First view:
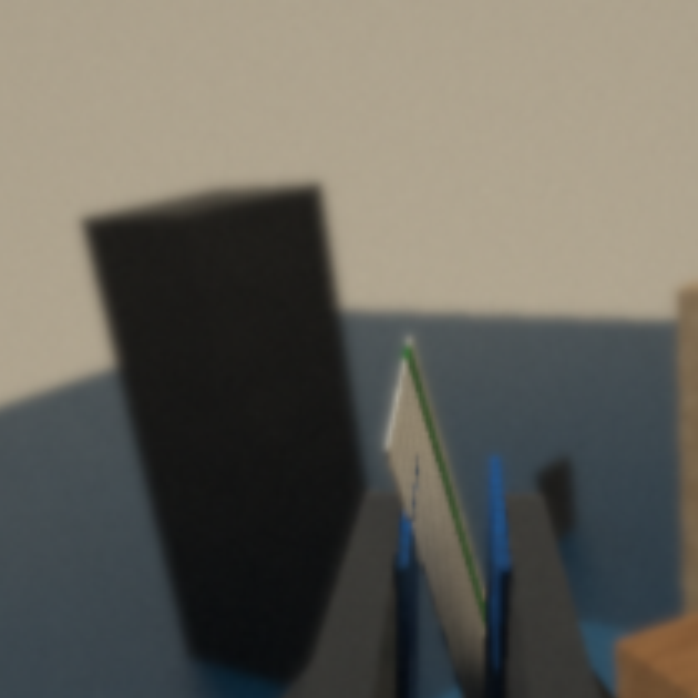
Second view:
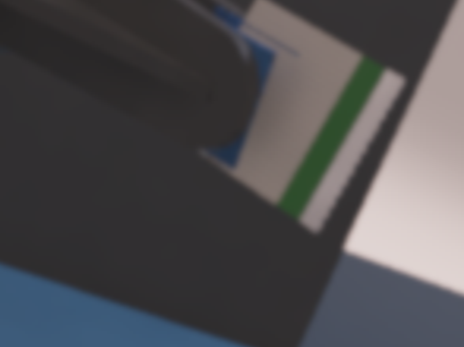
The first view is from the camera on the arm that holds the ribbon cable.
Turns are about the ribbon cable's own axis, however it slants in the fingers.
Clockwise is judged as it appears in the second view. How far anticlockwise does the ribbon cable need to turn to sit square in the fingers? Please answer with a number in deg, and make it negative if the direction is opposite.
16
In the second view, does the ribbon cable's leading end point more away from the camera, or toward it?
Toward
